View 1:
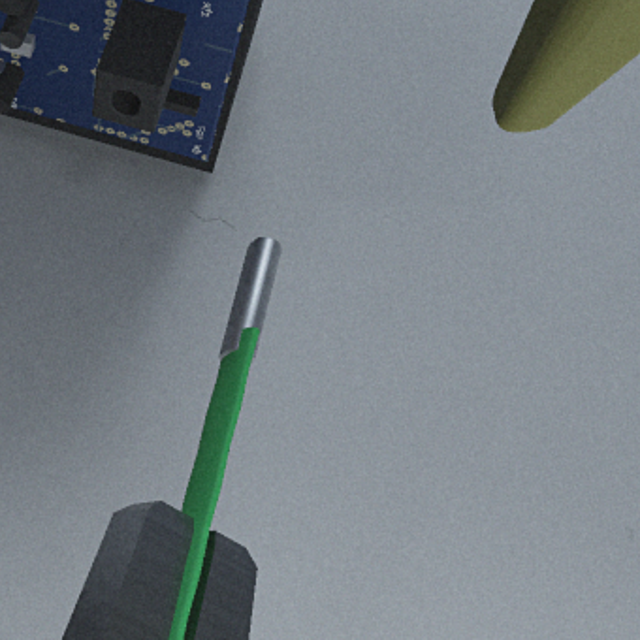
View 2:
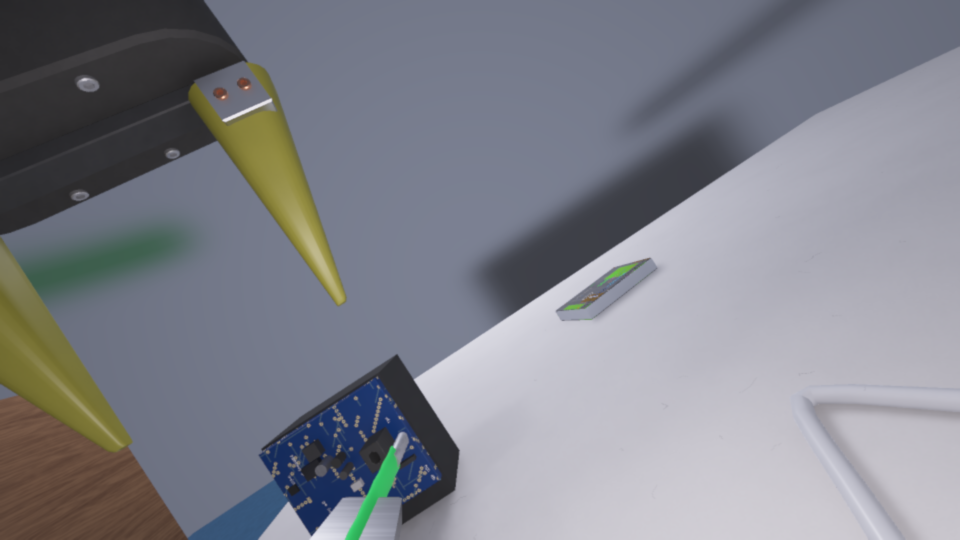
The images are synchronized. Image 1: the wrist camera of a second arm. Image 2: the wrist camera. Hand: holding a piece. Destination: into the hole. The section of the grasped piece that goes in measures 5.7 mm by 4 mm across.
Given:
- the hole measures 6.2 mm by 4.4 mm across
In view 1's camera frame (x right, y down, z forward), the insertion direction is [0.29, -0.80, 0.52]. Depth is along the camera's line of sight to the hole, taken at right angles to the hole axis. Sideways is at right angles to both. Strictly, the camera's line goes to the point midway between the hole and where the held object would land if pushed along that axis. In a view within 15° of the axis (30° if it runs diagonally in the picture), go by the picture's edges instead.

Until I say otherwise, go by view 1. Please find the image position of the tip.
(265, 246)
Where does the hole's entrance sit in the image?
(125, 103)
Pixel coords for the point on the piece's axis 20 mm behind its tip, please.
(231, 376)
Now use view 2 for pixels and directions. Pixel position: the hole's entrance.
(374, 457)
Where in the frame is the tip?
(403, 438)
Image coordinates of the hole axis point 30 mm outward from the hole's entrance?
(351, 499)
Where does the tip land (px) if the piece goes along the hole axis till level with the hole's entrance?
(413, 416)
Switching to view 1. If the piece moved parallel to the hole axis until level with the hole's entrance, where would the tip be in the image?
(296, 125)
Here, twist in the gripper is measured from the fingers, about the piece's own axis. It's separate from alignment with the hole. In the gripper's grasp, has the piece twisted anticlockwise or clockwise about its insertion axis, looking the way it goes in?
Anticlockwise
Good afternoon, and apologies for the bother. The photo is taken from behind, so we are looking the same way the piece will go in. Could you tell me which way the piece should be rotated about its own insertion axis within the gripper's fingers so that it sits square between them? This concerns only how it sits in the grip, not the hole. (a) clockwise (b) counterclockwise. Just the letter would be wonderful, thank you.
a
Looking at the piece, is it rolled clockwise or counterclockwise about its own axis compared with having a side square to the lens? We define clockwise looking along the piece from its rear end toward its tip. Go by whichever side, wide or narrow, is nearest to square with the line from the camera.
clockwise
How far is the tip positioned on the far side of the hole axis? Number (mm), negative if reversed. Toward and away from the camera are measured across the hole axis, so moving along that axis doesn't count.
-7.1
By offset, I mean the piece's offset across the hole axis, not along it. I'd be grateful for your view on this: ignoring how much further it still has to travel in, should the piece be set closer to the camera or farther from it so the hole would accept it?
farther
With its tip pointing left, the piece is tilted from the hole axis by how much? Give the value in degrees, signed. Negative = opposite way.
0
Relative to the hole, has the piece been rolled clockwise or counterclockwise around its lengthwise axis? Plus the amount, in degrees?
17° clockwise
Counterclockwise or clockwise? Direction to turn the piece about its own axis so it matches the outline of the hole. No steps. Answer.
counterclockwise
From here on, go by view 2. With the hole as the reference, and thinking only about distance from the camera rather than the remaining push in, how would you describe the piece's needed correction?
Further from the camera
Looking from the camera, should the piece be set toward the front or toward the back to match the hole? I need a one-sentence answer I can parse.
It should be set toward the back.
